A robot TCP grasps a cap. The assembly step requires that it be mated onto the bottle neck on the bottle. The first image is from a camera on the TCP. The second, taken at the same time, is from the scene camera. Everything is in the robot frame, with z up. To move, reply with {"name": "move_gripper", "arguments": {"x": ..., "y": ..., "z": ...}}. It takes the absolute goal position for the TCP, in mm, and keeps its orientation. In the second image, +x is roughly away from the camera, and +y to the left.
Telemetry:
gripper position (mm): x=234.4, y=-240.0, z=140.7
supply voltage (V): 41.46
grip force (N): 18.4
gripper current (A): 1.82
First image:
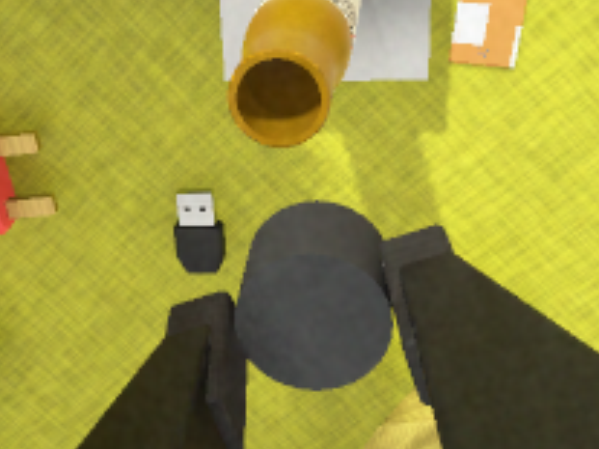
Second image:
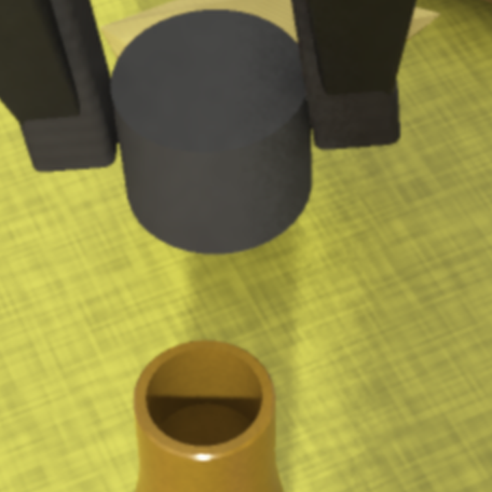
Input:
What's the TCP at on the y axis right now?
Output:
-240.0 mm

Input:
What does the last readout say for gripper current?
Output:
1.82 A

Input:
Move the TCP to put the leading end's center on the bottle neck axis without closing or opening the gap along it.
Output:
{"name": "move_gripper", "arguments": {"x": 206.5, "y": -234.9, "z": 140.7}}
